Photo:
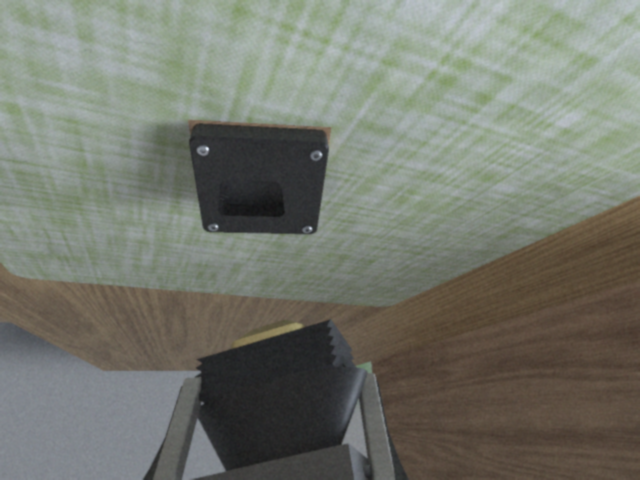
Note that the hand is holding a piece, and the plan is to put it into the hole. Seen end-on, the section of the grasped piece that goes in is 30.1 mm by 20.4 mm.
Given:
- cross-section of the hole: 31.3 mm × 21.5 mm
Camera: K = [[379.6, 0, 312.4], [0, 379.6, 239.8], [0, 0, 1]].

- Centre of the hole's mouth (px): (251,199)
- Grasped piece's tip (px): (275,331)
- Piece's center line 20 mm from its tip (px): (278,388)
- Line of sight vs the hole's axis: 41°
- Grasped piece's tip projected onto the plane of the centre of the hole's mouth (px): (276,206)
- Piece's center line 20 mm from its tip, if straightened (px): (275,388)
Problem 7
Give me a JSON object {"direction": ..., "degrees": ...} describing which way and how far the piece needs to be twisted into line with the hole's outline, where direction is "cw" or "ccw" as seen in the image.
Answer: {"direction": "cw", "degrees": 26}
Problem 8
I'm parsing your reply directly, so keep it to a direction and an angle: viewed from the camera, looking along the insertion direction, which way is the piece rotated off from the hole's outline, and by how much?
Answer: counterclockwise 26°
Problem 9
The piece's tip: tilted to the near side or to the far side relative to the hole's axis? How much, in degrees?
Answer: 0°
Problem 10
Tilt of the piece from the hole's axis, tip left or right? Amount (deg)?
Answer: 3° left
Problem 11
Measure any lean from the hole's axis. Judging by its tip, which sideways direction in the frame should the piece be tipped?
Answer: Right
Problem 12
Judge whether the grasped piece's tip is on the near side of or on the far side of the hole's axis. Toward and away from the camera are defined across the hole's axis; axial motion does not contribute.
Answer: Far side
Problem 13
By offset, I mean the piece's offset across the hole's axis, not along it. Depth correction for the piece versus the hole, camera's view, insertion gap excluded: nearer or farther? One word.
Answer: nearer
